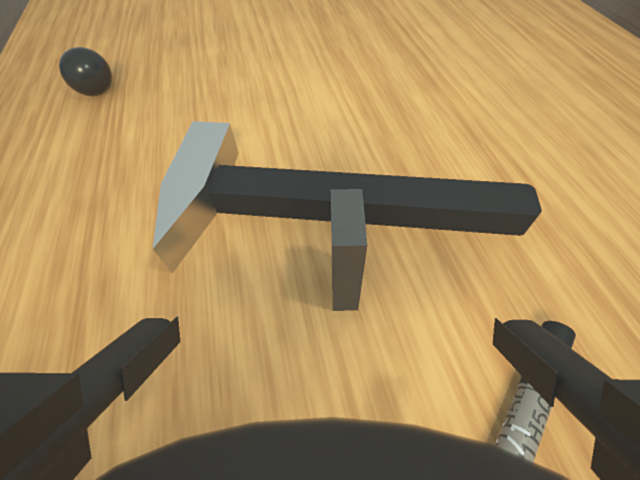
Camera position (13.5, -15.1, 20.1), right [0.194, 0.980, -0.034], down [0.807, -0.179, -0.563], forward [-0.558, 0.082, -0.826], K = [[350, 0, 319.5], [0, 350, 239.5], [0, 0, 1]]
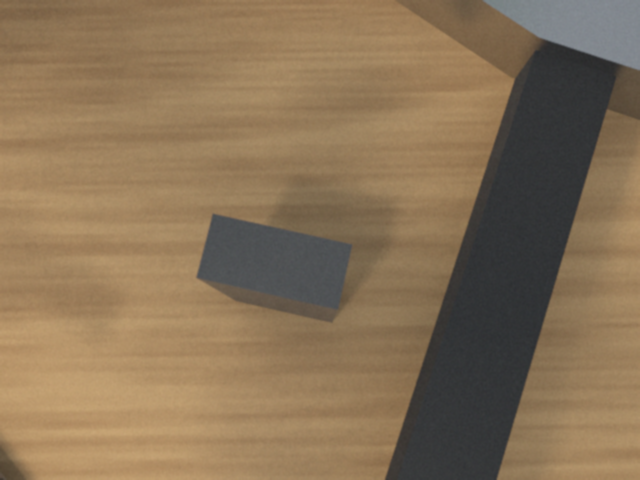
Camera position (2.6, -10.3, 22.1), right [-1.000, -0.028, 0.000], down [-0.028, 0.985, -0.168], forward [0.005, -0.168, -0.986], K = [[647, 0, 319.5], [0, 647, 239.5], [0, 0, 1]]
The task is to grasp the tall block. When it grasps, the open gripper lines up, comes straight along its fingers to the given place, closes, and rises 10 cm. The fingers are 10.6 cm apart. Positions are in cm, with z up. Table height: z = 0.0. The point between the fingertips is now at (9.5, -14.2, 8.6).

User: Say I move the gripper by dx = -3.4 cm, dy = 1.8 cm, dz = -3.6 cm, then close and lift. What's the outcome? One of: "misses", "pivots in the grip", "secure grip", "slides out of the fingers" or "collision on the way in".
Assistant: misses

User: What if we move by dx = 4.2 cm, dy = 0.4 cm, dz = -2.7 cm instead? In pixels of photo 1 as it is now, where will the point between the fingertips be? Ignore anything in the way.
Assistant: (371, 474)

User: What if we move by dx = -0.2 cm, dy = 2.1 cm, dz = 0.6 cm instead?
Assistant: (394, 304)

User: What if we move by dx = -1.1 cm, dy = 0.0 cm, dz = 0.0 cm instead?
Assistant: (327, 300)

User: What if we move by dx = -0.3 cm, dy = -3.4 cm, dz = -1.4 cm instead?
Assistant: (242, 353)
